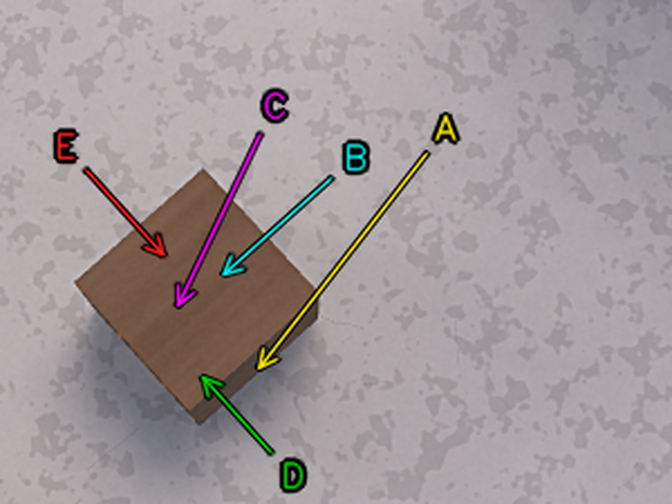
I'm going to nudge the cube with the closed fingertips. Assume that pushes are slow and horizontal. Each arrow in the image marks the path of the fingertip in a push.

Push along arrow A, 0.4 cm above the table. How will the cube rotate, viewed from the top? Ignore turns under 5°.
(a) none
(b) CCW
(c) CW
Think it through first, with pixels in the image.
The push goes from [426, 153] to [259, 367].
In the image, it goes mostly down.
The center of mass is at [201, 301]. Projected to the push's height, it's at [204, 310].
The push's line passes right of the center of mass.
Pushing down, right of the center of mass, turns it clockwise.
Answer: c
